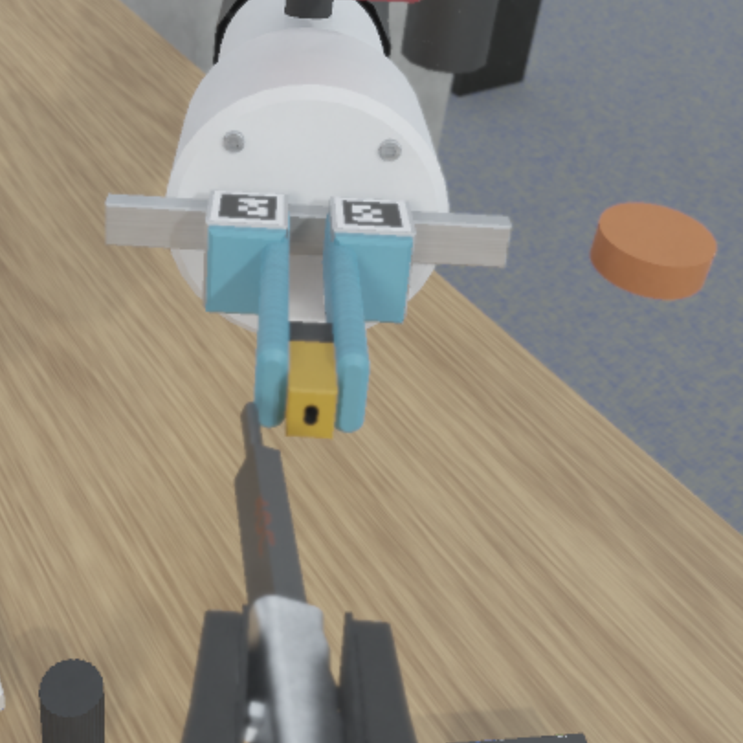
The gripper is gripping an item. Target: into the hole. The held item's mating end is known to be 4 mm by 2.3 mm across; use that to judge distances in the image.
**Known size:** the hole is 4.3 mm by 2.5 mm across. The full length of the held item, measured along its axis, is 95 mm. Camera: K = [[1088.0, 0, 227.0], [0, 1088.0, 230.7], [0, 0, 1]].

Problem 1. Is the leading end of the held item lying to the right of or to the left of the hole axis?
Left

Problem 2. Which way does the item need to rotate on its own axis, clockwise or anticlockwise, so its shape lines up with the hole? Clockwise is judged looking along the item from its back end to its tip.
Anticlockwise

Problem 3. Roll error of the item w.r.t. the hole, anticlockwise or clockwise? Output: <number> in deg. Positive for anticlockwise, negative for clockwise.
-20

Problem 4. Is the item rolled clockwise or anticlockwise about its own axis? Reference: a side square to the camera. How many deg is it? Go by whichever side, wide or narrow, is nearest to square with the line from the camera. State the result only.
Clockwise, 30°

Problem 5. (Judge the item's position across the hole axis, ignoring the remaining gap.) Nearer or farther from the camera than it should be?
nearer

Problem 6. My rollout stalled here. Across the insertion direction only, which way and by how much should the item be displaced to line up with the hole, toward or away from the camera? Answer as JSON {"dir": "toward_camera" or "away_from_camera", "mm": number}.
{"dir": "away_from_camera", "mm": 0.8}

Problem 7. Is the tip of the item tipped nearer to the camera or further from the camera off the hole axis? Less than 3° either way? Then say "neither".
neither

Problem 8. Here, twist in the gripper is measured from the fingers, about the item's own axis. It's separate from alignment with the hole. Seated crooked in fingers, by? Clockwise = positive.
+20°

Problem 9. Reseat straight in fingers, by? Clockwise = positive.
-20°
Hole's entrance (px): (311, 415)
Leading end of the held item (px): (248, 410)
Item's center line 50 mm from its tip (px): (283, 647)
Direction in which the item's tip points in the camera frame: [-0.07, -0.44, 0.89]

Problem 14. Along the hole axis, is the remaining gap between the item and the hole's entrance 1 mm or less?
Yes
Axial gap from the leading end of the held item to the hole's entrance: 0.3 mm
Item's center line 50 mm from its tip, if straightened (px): (235, 644)
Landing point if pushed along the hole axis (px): (248, 409)
